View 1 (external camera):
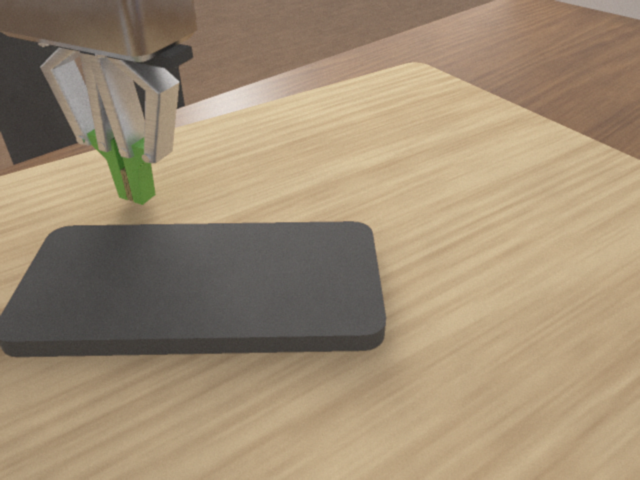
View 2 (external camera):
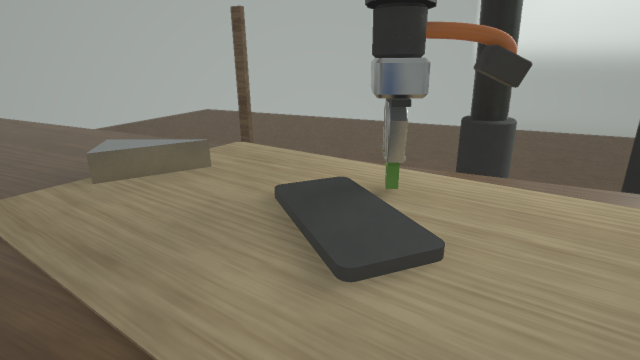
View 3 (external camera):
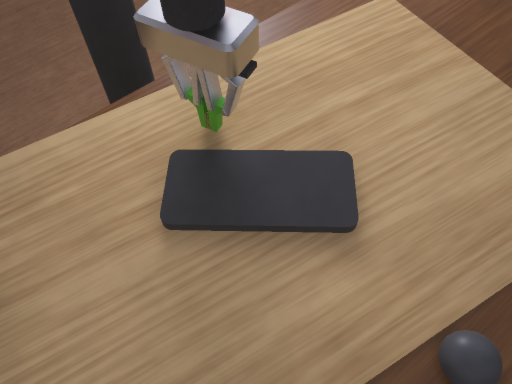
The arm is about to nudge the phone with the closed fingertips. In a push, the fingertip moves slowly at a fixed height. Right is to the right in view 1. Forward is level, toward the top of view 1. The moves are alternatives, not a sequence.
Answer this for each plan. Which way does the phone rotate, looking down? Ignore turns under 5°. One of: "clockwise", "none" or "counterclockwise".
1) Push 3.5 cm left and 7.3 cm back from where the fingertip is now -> counterclockwise
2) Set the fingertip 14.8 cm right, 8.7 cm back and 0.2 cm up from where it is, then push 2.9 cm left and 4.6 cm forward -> counterclockwise
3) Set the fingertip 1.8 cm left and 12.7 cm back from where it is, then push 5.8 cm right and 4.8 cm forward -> clockwise
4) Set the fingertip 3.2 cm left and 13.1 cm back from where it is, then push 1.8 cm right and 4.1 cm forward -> clockwise
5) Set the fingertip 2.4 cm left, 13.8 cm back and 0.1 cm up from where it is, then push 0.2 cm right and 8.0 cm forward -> clockwise
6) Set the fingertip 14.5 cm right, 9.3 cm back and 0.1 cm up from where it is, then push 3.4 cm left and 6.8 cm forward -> counterclockwise
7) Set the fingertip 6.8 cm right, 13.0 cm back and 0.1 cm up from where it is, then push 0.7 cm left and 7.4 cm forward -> counterclockwise
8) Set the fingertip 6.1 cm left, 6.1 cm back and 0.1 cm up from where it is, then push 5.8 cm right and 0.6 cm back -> none
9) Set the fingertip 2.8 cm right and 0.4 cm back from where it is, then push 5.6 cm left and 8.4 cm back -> counterclockwise
